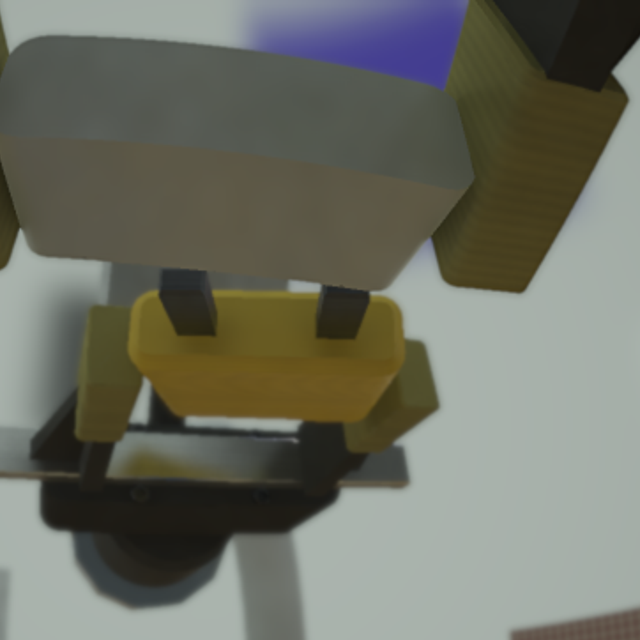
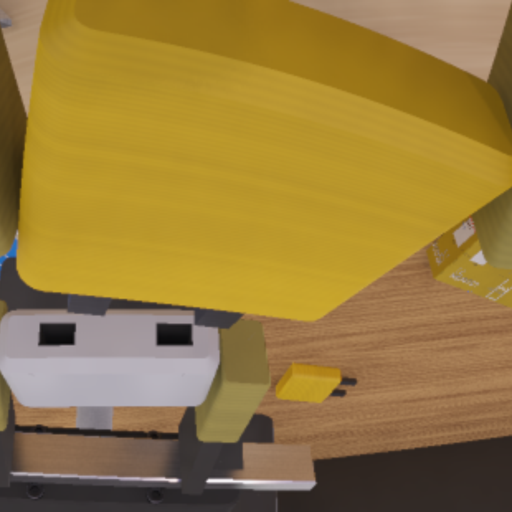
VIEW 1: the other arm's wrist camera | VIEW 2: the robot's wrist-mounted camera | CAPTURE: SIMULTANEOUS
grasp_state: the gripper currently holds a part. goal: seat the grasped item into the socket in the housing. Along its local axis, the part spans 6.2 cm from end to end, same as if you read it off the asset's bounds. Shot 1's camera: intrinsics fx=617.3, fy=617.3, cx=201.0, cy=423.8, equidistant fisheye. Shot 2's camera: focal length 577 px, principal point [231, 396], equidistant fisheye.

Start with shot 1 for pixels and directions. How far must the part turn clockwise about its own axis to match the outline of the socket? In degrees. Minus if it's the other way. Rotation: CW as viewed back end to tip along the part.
-1
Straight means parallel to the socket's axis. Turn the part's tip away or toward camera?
away
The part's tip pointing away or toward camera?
toward
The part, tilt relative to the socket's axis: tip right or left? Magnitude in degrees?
10° left
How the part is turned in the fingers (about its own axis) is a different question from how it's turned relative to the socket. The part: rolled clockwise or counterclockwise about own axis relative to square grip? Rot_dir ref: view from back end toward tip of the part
counterclockwise
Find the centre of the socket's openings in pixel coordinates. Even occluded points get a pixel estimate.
[227, 235]
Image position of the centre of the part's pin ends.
[264, 280]
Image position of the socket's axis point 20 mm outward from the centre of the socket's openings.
[209, 309]
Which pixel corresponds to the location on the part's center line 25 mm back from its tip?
[266, 339]
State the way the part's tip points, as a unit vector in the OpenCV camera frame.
[-0.12, -0.18, -0.98]
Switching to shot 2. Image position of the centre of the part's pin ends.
[149, 310]
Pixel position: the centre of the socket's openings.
[115, 334]
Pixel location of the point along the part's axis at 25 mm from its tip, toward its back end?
[193, 243]
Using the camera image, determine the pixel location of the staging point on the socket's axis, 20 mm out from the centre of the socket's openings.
[112, 280]
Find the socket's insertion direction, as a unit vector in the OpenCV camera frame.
[-0.16, 0.32, 0.94]
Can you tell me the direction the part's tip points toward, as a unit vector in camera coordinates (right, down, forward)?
[-0.36, 0.22, 0.91]
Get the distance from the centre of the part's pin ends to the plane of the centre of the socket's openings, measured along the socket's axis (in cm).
1.0
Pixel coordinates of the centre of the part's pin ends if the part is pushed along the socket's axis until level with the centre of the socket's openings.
[148, 334]
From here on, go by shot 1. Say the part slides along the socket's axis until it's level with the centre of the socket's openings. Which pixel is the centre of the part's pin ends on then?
[279, 241]
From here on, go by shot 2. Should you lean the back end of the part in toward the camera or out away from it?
away
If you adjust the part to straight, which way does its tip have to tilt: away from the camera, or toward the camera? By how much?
Toward the camera, 5 degrees
